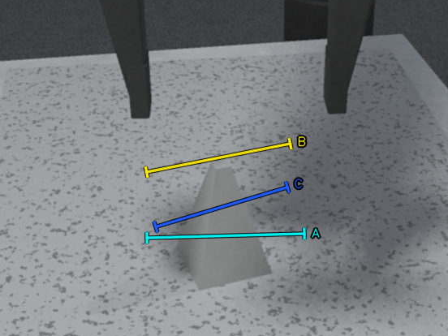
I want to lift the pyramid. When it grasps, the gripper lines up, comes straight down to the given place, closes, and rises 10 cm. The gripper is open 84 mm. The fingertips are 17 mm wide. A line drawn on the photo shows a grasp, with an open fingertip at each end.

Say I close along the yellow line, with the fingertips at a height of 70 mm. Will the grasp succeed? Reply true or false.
false
